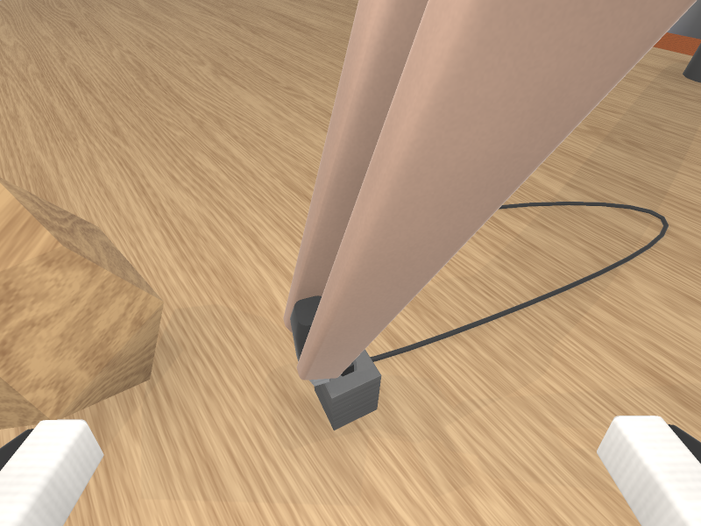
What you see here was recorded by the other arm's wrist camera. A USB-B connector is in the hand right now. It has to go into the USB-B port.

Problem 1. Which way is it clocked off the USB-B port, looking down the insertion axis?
Clockwise
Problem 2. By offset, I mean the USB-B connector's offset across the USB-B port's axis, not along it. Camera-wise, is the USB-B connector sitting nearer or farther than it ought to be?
nearer
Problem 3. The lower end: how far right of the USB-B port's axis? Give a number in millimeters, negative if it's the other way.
-10
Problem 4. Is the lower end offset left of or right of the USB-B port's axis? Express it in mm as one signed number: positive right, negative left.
-10
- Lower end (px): (319, 375)
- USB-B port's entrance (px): (345, 364)
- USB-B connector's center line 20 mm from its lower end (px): (316, 344)
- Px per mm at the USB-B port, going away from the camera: 2.4
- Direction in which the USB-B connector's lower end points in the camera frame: [0.01, 0.70, 0.72]
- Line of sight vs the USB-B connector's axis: 29°
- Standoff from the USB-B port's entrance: 3 mm
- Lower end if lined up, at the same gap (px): (345, 360)
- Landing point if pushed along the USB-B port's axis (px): (319, 379)
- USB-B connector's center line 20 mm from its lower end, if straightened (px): (316, 344)
